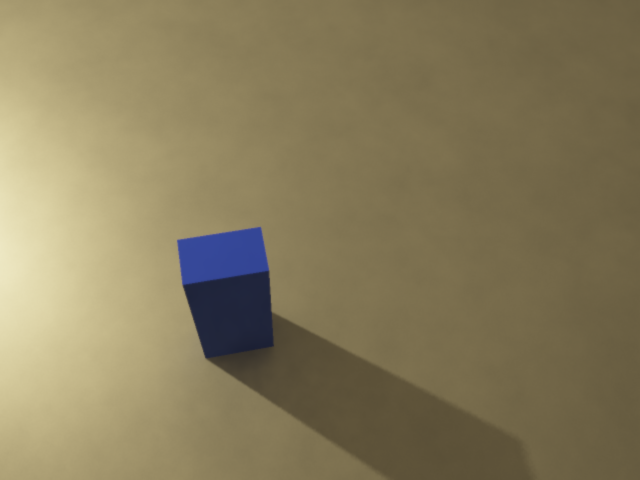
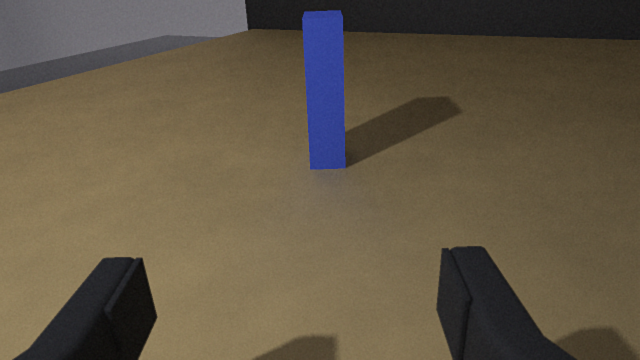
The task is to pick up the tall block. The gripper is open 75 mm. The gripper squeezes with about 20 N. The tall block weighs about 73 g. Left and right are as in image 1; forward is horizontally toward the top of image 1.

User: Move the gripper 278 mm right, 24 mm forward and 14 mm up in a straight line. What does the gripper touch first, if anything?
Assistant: The tall block
